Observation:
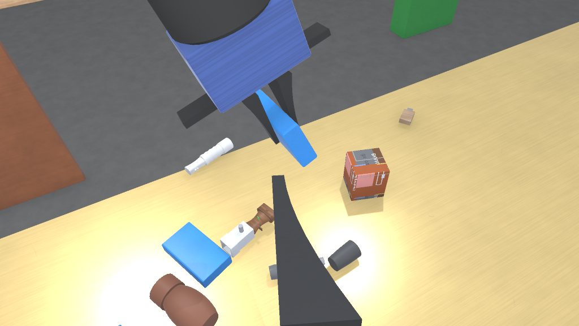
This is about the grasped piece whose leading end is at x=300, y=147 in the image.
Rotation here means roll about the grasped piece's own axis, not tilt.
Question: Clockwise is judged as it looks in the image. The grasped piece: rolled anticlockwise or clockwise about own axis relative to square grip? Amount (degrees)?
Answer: 5° anticlockwise
